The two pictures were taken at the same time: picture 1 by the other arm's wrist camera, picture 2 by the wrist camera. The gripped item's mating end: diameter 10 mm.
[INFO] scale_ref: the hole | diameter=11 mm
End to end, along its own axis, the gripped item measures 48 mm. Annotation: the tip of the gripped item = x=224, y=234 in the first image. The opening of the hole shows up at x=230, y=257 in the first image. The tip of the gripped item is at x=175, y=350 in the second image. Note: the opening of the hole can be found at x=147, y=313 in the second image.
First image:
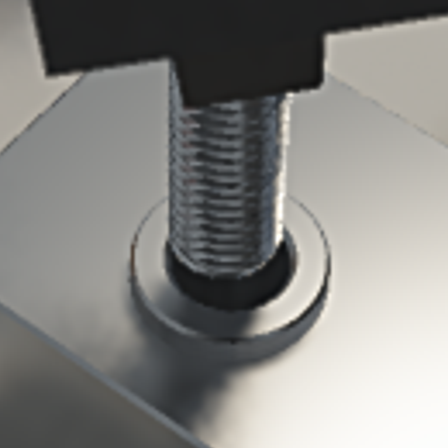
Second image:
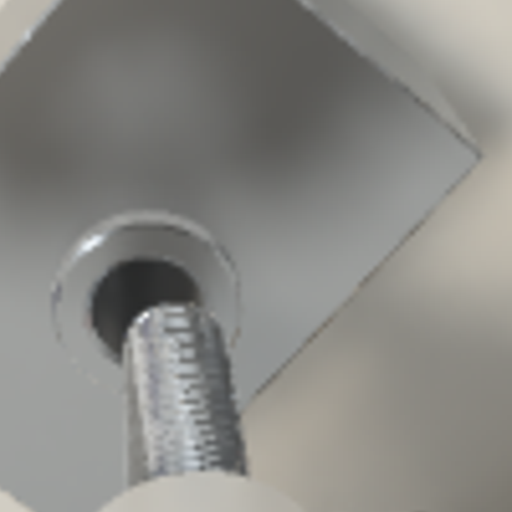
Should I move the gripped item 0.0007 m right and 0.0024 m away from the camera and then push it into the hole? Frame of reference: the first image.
Yes. It's already straight, so go ahead.
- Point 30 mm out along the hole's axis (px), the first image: x=240, y=40
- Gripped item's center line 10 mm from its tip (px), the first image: x=226, y=165
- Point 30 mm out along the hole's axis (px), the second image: x=158, y=463
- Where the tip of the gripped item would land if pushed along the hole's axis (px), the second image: x=172, y=321
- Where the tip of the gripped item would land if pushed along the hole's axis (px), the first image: x=222, y=278
